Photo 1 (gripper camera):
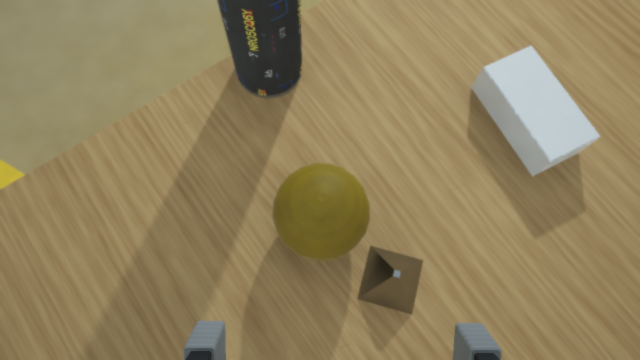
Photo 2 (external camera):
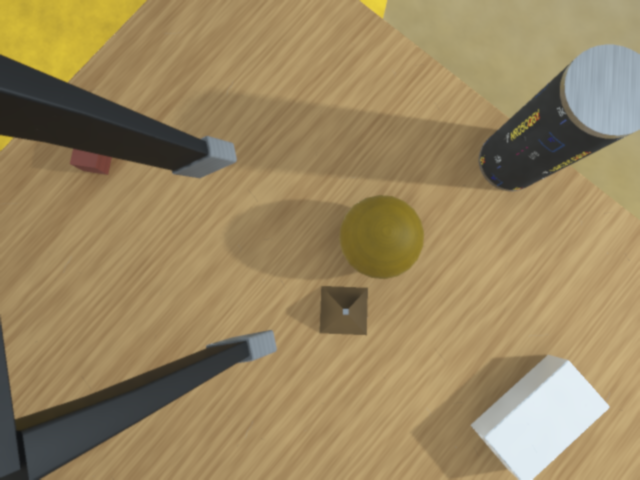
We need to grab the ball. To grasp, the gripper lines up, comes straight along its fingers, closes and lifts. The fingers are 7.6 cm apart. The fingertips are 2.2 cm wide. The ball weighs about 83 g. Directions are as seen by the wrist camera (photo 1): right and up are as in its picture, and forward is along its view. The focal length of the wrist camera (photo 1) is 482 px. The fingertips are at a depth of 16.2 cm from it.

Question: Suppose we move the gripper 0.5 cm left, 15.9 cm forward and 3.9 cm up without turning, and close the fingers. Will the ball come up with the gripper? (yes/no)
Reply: yes

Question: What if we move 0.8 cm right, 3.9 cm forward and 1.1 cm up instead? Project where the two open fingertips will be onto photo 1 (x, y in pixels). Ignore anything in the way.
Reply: (263, 293) and (445, 295)

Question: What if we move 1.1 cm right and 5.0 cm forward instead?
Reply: (272, 313) and (445, 314)

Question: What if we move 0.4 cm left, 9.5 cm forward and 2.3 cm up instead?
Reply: (252, 245) and (395, 247)

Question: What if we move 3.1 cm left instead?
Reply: (132, 354) and (359, 356)
